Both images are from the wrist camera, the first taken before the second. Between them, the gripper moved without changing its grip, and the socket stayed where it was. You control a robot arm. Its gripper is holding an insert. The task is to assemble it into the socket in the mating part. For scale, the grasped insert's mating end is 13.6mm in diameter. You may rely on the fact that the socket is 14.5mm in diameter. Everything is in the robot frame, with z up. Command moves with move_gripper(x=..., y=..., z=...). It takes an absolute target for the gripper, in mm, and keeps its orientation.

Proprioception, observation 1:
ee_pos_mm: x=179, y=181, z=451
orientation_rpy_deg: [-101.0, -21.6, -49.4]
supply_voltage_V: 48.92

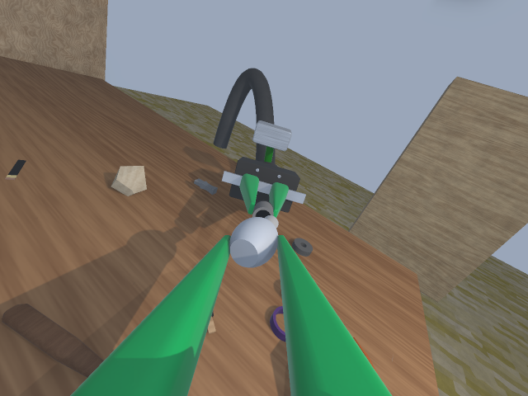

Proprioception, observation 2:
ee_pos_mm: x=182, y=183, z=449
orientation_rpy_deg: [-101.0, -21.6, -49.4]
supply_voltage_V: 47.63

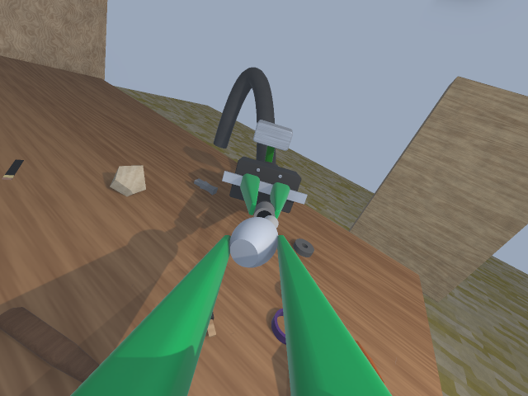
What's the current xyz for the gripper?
x=182, y=183, z=449
